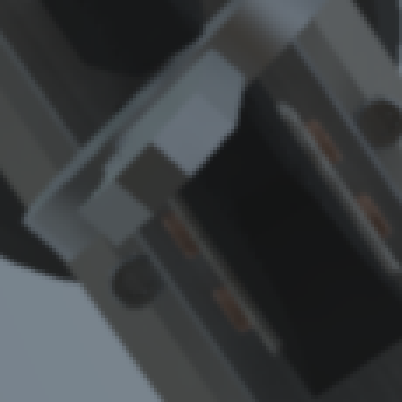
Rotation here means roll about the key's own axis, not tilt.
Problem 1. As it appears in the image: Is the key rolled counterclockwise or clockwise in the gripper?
Counterclockwise
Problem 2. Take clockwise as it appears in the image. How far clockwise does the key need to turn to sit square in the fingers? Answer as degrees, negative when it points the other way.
+14
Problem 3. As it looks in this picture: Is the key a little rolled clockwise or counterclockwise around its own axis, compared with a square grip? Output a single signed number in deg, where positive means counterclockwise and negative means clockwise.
+14
